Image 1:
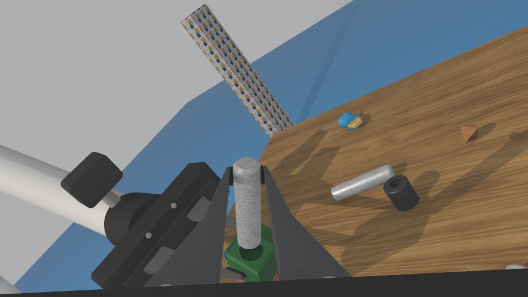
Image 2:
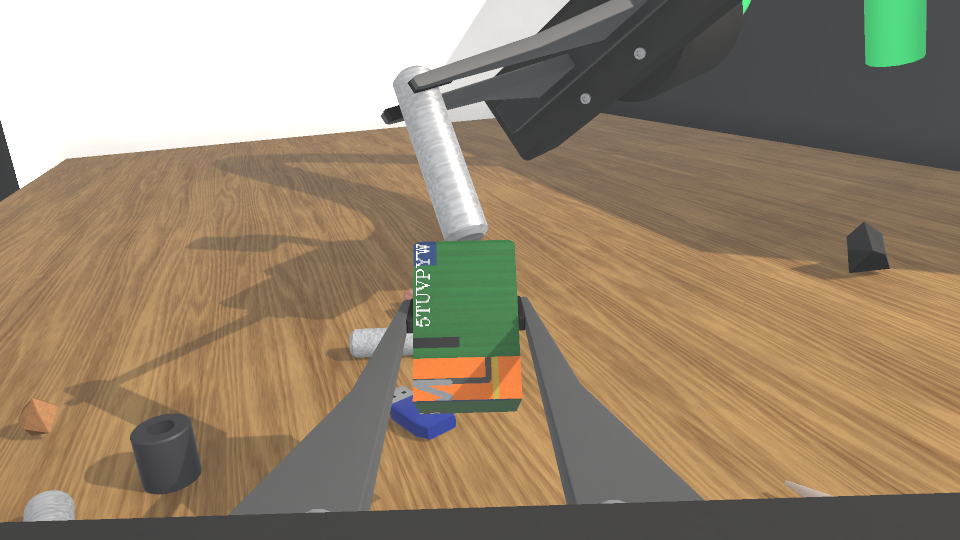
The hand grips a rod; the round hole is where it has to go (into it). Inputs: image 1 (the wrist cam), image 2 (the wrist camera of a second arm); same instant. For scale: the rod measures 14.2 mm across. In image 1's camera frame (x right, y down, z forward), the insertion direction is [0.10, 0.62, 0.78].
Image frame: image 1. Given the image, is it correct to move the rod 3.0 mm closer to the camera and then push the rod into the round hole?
No. Swing the rod's back end 10° left and 14° closer to the camera, pivoting on its tip. Then make that move, and slide it straight in.
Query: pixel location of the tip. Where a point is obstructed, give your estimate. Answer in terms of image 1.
(249, 241)
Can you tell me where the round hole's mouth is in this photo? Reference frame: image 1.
(251, 249)
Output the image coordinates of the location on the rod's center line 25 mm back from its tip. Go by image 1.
(248, 212)
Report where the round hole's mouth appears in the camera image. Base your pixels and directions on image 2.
(476, 255)
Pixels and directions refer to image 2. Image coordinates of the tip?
(468, 240)
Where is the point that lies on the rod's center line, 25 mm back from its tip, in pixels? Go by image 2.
(444, 169)
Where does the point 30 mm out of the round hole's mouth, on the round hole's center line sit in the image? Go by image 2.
(473, 169)
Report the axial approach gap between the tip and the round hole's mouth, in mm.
4.5
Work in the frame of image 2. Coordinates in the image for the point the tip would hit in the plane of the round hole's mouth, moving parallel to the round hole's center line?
(469, 253)
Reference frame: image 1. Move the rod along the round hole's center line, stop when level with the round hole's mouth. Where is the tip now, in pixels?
(250, 244)
